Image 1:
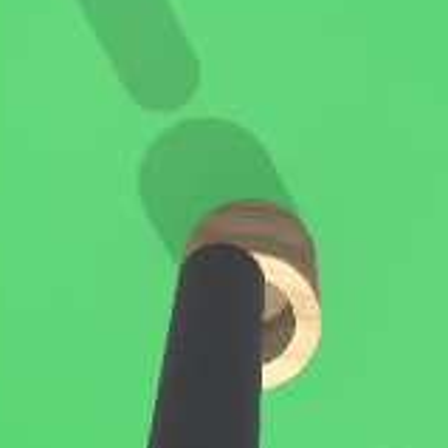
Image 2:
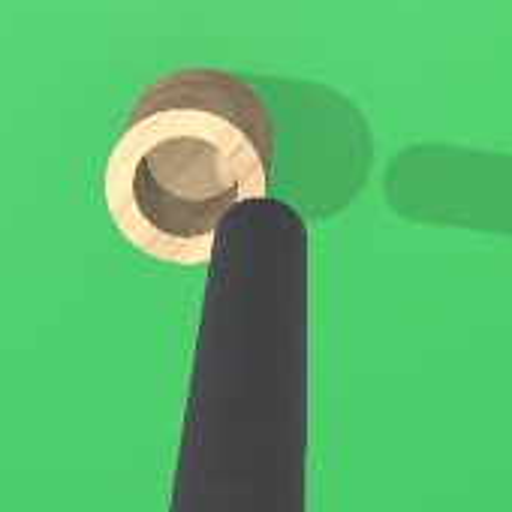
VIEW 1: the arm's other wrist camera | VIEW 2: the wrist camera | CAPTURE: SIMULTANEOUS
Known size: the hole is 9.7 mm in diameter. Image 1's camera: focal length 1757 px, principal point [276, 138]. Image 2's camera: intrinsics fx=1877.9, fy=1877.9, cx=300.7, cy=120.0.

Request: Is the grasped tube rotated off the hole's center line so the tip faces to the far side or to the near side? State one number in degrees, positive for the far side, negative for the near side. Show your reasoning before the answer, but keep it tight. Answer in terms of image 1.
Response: Tip at [221, 284]
30 mm back along its center line: [207, 414]
If it were straight, that would be at [209, 421]
The difference has a component of 6.5 px to the near side
At about 11.95 px/mm, that's 6.5 / 11.95 = 0.5 mm
Its rear end leans asin(0.5 / 30) = 1° that way, so its tip points to the far side
Final answer: +1
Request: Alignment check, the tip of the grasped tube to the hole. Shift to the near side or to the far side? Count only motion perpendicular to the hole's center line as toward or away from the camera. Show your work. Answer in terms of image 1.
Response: Image 1: tip at [221, 284], hole at [247, 322]
Image 2: tip at [260, 241], hole at [185, 187]
Let g be the gap along the axis, d the offset away from image 1's camera, and s the offset to the right in image 1
s ≈ -2.7 mm
In image 1 it looks -3.4 mm out along the axis: 0.37 g + 0.93 d + 0.02 s = -3.4
In image 2 it looks 2.7 mm out along the axis: 0.29 g - 0.36 d + 0.89 s = 2.7
Solving: g = 8.8 mm, d = -7.1 mm
Final answer: far side
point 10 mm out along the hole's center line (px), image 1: [245, 362]
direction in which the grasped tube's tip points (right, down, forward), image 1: [0.01, -0.25, 0.97]
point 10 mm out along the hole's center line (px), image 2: [175, 219]
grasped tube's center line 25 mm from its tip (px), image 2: [251, 347]
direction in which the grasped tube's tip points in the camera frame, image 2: [0.01, -0.25, 0.97]
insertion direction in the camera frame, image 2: [0.02, -0.25, 0.97]
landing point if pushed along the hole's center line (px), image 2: [264, 211]
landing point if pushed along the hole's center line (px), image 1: [223, 253]
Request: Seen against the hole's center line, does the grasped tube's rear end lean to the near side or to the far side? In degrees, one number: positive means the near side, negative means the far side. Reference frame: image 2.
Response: 0
